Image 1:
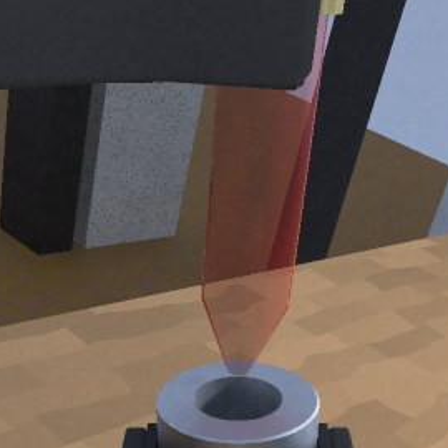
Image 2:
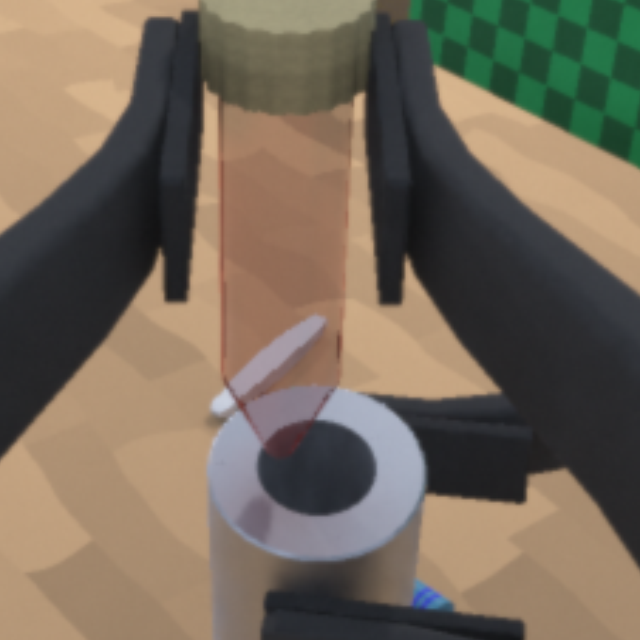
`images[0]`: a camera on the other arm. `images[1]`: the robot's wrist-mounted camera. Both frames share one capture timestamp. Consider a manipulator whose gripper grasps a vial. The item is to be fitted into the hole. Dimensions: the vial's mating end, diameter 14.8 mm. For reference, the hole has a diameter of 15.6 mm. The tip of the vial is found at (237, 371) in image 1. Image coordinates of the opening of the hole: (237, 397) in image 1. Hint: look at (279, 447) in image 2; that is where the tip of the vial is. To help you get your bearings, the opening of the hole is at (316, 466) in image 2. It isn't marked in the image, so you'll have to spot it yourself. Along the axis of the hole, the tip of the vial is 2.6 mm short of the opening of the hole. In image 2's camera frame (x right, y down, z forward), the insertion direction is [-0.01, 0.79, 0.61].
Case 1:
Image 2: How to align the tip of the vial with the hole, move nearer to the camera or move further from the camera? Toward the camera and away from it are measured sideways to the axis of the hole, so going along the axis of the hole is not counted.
Nearer

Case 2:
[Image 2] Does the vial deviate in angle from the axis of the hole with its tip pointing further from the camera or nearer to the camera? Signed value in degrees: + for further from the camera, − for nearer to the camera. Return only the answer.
-5

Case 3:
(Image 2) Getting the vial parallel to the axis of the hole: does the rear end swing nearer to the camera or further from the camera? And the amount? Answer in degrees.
Nearer, 5°
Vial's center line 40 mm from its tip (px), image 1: (263, 131)
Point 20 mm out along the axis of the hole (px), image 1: (238, 287)
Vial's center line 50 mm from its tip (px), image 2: (285, 121)
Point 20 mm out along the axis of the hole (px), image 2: (320, 360)
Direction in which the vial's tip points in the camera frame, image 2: [-0.01, 0.84, 0.54]
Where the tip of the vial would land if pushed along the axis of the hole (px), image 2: (279, 460)
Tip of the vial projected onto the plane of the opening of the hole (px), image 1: (237, 384)

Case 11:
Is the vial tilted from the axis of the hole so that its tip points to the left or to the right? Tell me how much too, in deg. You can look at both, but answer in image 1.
Left, 5°

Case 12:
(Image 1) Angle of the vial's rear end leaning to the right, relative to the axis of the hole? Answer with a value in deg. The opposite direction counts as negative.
+5
